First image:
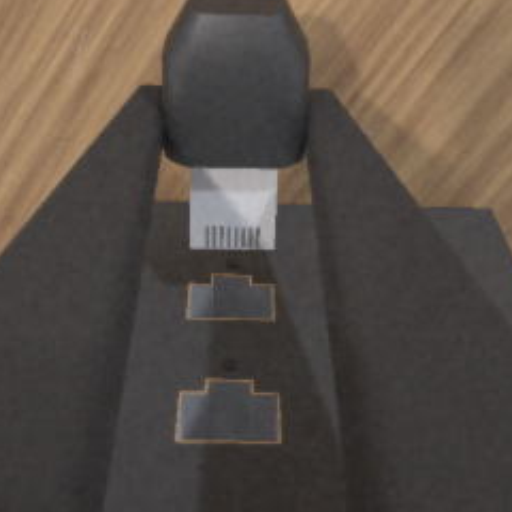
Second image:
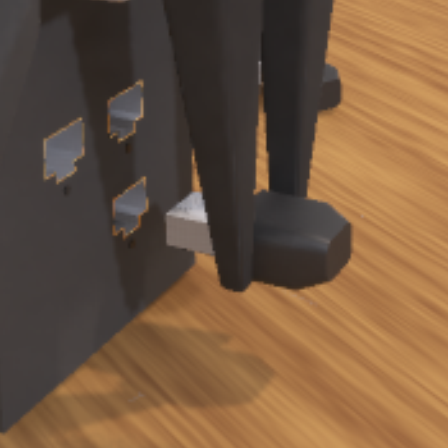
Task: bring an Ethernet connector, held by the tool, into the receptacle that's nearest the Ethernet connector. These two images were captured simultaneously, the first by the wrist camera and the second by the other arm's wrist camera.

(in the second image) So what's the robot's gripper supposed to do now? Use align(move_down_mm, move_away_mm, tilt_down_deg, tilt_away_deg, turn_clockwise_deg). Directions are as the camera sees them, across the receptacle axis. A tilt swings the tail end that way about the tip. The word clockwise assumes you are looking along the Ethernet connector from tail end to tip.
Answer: align(-0.2, -0.1, 0, 0, 0)
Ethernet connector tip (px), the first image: (232, 236)
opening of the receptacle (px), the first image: (231, 301)
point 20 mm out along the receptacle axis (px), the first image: (233, 187)
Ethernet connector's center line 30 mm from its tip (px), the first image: (236, 41)
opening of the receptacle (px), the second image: (129, 205)
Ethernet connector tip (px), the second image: (179, 217)
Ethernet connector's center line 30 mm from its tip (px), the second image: (314, 246)
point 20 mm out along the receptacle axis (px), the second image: (215, 223)
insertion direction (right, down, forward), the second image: [-0.90, -0.12, 0.42]
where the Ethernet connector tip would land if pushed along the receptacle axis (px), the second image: (130, 206)
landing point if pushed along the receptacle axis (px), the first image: (231, 300)
